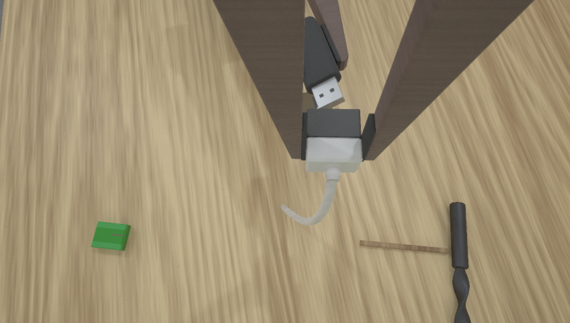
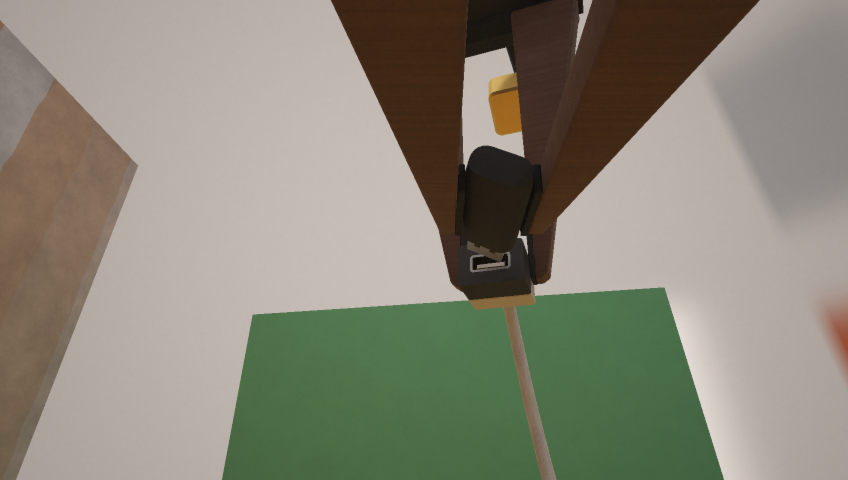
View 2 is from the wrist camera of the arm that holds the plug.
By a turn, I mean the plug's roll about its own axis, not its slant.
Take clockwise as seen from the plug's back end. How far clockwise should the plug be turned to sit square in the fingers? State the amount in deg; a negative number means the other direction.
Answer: -24

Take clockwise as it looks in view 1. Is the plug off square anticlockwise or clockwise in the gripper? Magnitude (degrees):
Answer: anticlockwise, 24 degrees

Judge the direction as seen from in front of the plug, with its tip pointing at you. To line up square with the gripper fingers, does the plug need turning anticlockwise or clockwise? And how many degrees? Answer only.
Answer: clockwise, 24 degrees

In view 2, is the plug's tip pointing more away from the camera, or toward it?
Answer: away
